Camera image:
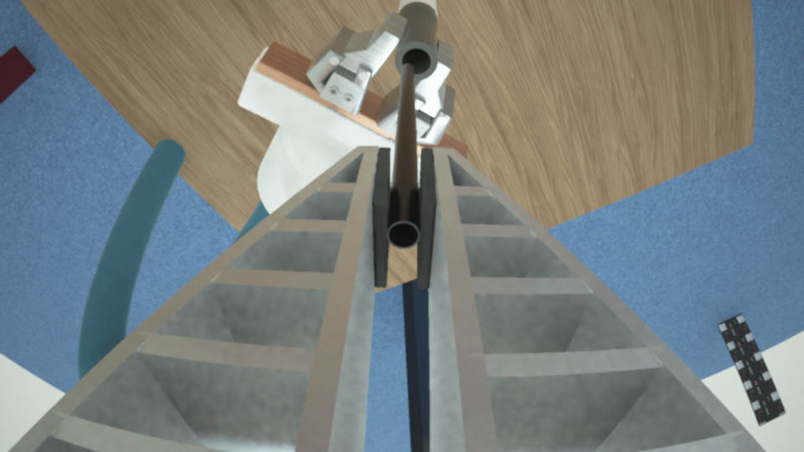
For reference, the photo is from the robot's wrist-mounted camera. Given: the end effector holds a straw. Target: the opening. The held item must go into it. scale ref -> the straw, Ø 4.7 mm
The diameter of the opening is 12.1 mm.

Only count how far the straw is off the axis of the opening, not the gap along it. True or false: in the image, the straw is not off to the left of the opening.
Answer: False

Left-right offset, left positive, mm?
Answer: 3.1 mm

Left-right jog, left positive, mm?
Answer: -3.1 mm

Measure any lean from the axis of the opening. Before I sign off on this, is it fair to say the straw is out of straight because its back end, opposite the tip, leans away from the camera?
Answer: No

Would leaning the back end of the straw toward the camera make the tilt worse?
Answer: Yes

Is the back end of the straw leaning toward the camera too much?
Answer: Yes

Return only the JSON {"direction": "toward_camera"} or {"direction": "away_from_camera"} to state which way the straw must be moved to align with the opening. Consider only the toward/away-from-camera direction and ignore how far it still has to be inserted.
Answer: {"direction": "away_from_camera"}

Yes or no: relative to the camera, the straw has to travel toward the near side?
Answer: No
